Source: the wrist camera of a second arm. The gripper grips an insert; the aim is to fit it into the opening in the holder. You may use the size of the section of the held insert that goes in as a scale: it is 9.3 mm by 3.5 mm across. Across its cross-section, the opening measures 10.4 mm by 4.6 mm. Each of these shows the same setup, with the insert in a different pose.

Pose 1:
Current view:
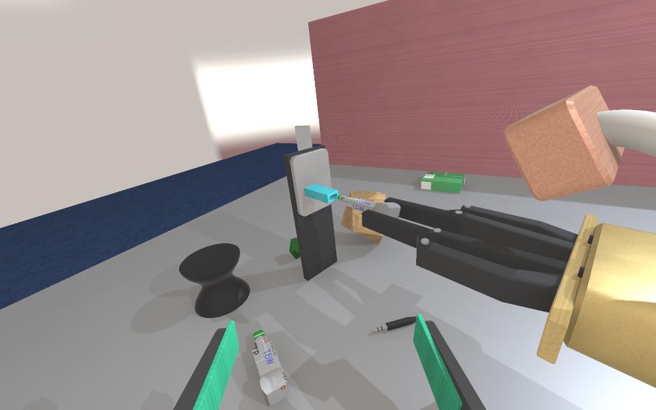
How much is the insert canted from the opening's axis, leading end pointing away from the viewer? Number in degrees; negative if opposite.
2.6
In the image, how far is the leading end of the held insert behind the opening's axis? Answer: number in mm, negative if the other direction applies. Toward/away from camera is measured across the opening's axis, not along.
5
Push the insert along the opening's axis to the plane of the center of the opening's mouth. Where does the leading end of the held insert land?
(337, 196)

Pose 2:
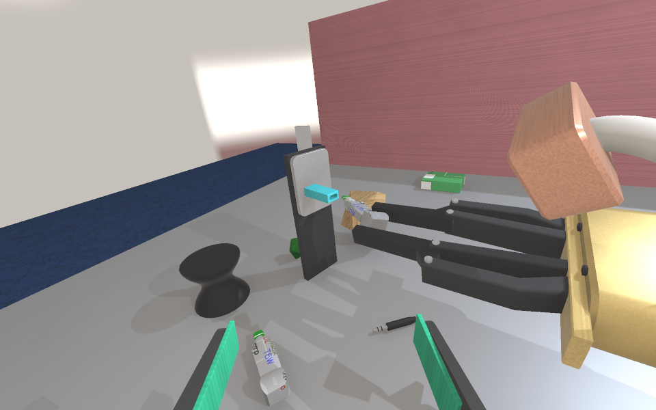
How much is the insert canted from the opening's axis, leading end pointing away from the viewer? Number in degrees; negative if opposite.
18.7
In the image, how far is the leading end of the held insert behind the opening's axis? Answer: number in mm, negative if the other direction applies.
9
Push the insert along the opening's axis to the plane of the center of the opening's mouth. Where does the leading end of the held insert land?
(340, 195)

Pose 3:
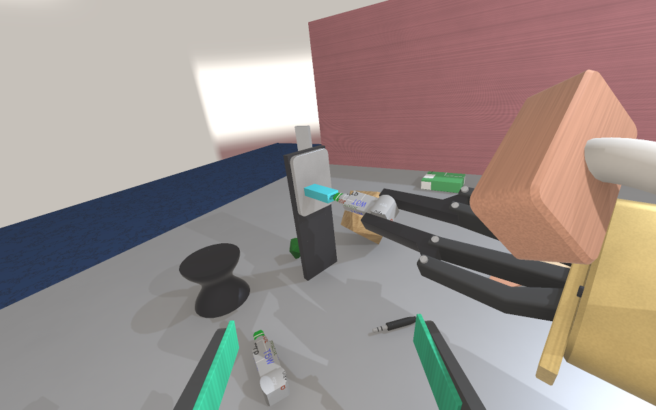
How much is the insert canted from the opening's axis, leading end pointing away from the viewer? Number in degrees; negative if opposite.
0.2
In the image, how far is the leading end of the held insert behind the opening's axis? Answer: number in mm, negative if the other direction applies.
-3
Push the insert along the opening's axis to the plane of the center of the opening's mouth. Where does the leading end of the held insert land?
(331, 195)

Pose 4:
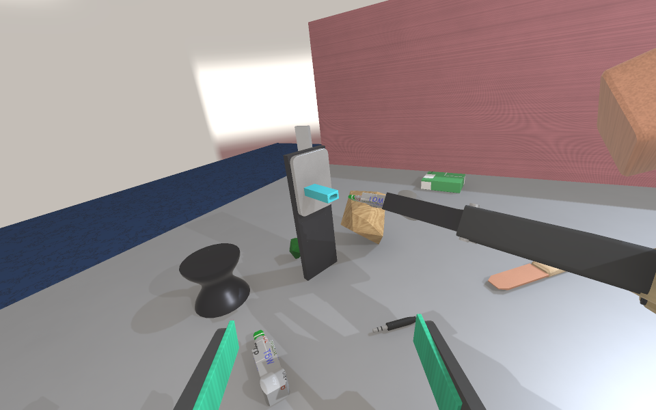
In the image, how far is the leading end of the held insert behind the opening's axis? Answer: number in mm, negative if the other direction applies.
-7
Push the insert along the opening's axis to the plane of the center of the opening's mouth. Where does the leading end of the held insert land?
(329, 191)

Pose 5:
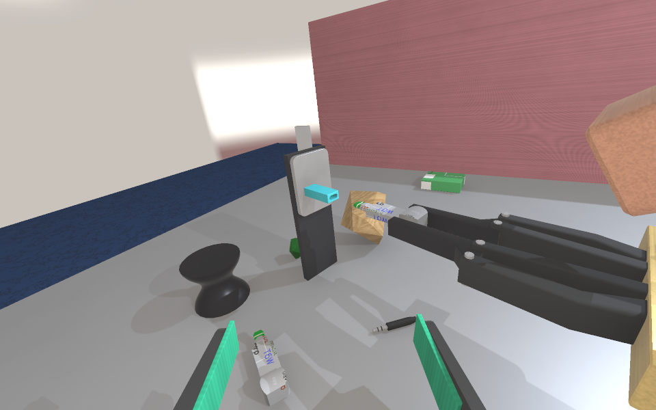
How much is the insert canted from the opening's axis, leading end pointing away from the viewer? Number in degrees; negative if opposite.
0.0
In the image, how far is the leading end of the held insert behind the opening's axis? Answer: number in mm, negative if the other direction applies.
0
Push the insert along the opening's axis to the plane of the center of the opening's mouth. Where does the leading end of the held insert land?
(333, 196)

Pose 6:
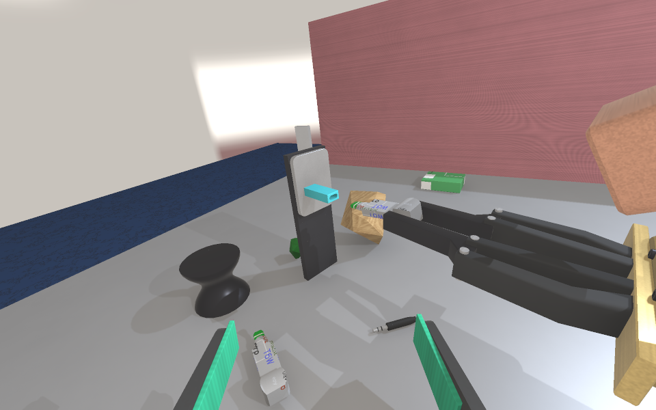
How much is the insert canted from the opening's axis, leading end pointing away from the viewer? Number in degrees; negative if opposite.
4.4
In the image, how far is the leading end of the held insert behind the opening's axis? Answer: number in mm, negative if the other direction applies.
1
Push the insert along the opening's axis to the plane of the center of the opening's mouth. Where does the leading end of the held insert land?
(333, 198)

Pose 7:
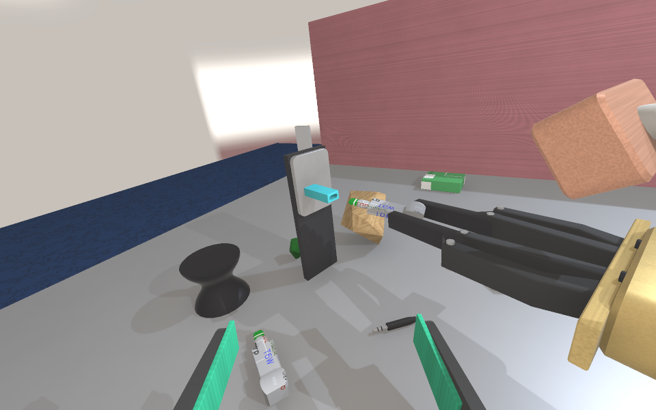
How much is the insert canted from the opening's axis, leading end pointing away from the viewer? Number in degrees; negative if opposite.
-24.4
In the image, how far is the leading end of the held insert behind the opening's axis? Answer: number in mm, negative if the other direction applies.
-2
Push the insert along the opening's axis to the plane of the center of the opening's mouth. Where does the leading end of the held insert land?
(332, 195)
